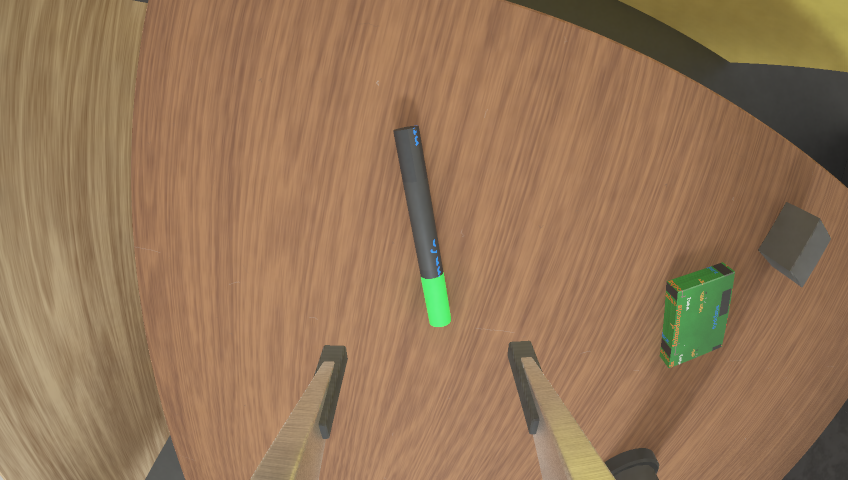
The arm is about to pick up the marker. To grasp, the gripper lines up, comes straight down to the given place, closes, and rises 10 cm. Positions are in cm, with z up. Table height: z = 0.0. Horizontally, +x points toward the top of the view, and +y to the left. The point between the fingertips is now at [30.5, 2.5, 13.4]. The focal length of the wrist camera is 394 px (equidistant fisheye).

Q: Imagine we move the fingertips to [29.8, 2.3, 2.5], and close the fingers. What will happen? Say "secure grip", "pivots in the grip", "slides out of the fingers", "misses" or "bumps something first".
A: misses

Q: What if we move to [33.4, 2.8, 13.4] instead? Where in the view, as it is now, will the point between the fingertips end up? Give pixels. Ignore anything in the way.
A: [417, 284]

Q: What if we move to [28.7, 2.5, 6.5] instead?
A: [425, 300]

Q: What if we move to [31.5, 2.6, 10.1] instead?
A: [422, 285]

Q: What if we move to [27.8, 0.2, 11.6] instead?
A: [475, 372]

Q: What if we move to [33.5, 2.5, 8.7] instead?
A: [426, 231]

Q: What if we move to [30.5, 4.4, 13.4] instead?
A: [375, 351]

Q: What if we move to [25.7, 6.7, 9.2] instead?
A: [346, 372]

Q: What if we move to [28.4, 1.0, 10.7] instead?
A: [458, 351]
